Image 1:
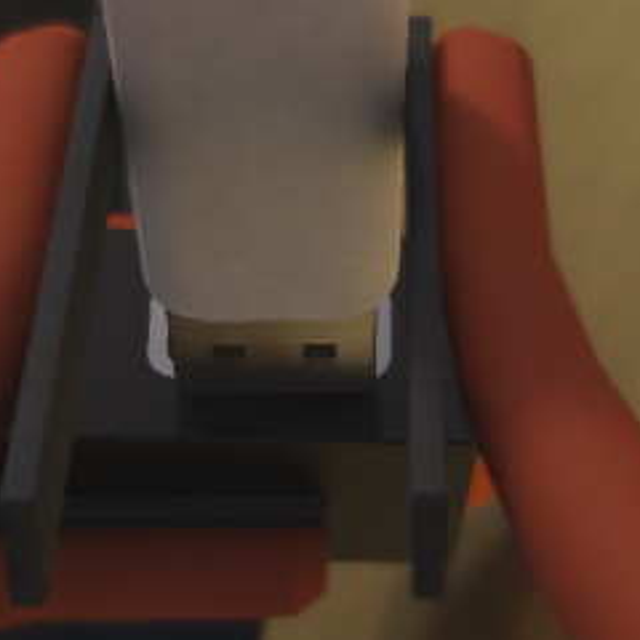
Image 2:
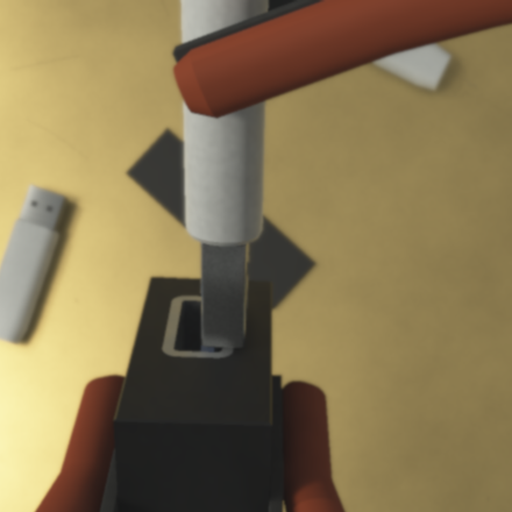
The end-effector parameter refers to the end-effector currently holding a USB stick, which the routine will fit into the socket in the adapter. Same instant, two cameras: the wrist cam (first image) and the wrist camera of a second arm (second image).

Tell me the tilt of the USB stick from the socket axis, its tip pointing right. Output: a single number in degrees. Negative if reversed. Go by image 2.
0
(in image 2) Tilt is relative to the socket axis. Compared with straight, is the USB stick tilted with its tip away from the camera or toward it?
It's tilted with its tip away from the camera.
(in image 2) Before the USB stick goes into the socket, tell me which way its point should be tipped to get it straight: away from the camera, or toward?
Toward
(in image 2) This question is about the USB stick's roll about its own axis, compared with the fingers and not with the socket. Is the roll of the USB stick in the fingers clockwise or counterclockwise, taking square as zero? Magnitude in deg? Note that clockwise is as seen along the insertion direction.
0°
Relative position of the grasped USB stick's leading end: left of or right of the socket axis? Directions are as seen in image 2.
right
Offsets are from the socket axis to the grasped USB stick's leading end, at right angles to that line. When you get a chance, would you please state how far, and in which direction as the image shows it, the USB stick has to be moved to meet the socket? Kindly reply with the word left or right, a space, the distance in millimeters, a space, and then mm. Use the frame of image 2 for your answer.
left 2.6 mm
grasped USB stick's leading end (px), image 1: (277, 361)
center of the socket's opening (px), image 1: (270, 326)
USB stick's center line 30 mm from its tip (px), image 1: (261, 92)
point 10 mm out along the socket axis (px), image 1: (274, 247)
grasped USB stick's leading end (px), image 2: (225, 321)
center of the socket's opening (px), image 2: (201, 325)
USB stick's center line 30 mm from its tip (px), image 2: (226, 37)
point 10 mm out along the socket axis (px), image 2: (200, 239)
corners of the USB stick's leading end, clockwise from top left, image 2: (207, 294), (247, 296), (244, 349), (201, 348)
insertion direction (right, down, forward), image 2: [-0.09, 0.85, 0.51]
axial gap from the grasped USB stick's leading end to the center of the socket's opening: 0.4 mm
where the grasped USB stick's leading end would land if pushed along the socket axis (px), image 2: (225, 324)
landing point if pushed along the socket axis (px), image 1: (276, 364)
